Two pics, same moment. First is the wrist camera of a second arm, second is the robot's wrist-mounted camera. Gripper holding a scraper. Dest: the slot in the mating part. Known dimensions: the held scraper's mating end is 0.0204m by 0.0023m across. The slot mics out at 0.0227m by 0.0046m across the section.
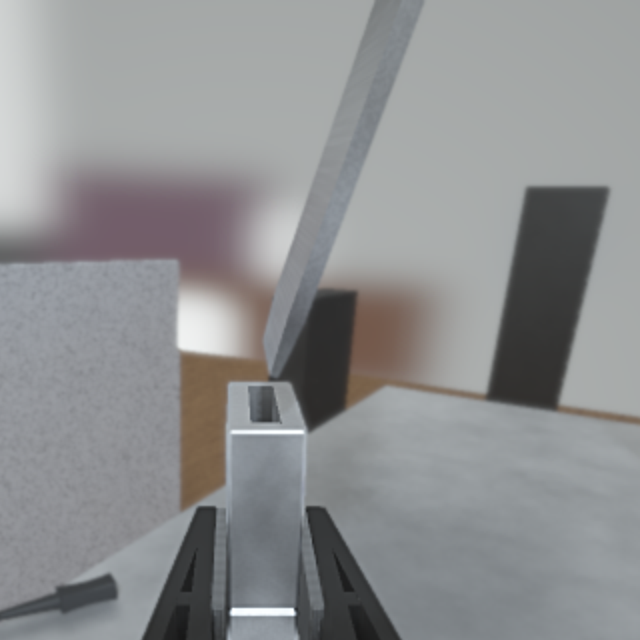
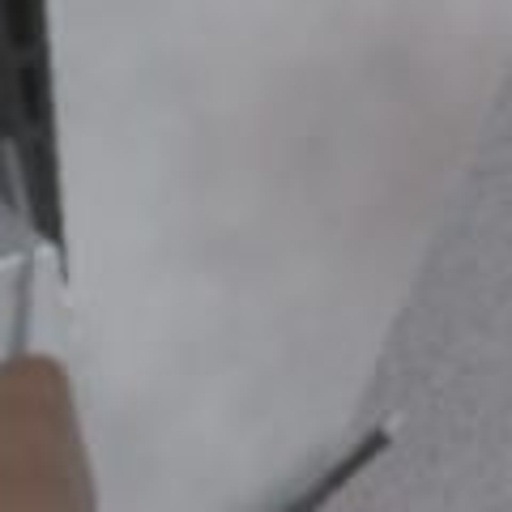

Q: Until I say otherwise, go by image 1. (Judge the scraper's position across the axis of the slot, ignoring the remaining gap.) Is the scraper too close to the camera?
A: Yes.

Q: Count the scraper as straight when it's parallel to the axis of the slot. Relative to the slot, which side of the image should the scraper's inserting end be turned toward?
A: Right

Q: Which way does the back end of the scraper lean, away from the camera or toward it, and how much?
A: Toward the camera, 3.8 degrees.

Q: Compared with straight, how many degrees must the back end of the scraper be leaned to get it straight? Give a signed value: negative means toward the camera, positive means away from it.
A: +3.8°

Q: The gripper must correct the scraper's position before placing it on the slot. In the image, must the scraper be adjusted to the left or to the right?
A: To the left

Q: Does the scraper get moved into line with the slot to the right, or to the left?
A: left

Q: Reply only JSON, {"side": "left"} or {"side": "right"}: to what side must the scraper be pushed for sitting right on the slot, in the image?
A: {"side": "left"}
